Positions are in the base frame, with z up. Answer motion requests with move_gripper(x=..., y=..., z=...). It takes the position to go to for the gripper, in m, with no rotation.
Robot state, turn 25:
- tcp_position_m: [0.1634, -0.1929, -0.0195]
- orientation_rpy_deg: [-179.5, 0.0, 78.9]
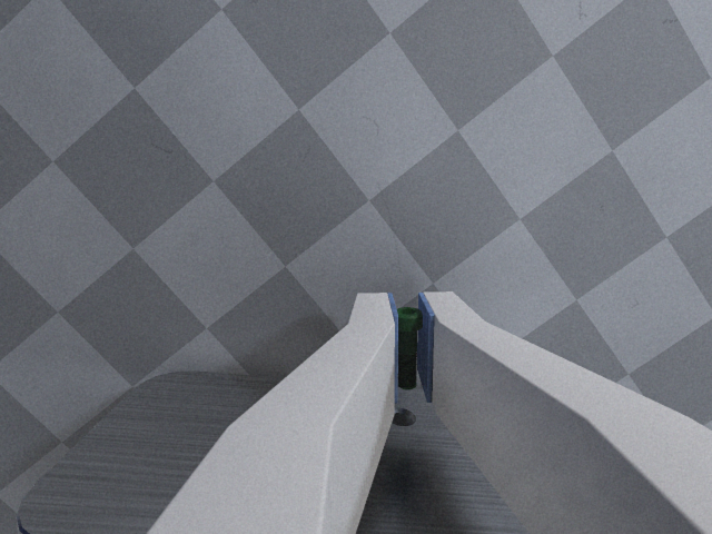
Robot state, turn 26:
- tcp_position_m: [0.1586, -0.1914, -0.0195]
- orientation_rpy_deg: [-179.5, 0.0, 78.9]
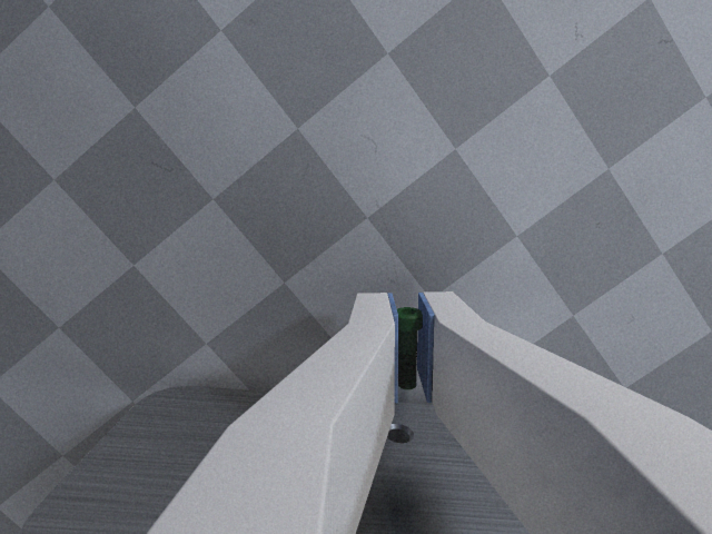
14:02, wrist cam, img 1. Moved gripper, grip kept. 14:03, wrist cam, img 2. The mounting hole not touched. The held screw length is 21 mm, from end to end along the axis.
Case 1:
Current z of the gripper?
-0.0195
